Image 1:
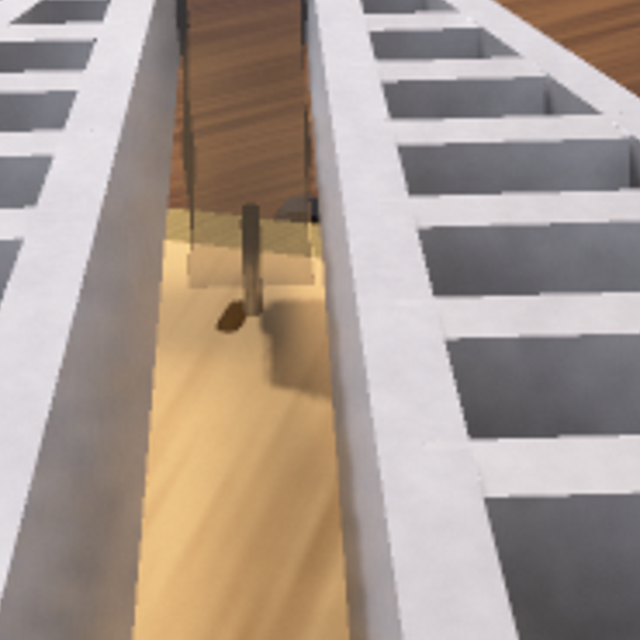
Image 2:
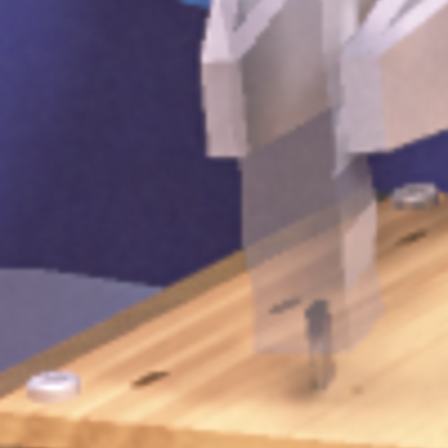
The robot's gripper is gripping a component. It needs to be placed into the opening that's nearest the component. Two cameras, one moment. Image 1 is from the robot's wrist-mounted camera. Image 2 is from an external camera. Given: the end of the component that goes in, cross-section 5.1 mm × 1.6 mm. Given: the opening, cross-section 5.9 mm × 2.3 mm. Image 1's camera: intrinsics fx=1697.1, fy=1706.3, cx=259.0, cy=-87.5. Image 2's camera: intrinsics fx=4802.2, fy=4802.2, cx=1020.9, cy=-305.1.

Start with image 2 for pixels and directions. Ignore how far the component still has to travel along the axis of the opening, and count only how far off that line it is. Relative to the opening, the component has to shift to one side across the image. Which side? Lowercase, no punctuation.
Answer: right

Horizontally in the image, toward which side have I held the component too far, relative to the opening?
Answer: The left.

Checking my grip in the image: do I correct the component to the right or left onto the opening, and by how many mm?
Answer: Right, 1.7 mm
